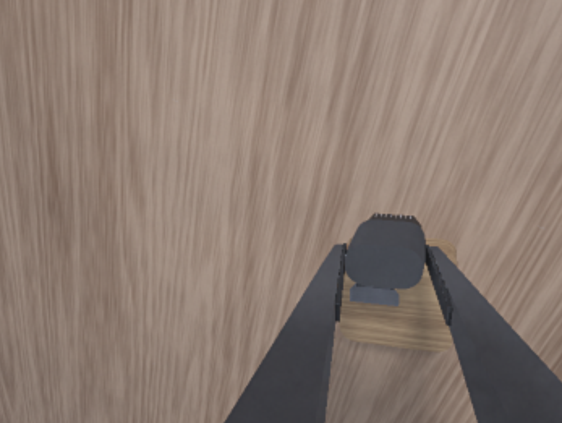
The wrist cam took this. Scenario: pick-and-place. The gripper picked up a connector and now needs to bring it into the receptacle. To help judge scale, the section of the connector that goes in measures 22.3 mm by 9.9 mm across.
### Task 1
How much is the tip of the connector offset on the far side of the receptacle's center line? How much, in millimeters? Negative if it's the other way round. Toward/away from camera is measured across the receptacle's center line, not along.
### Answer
-38

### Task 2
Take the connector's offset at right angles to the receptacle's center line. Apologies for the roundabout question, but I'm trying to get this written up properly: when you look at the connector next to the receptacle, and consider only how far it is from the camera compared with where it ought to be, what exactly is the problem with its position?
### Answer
It's too close to the camera

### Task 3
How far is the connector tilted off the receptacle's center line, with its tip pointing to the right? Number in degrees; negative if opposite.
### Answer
-2.5

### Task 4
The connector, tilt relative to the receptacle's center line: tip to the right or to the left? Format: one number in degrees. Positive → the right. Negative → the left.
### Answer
-2.5

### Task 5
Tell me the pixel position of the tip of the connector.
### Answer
(393, 225)

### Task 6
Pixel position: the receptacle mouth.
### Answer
(373, 293)

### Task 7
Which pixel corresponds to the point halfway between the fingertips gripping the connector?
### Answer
(385, 251)

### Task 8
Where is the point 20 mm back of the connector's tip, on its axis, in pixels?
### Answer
(388, 245)

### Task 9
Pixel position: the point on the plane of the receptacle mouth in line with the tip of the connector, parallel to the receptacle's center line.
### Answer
(395, 220)
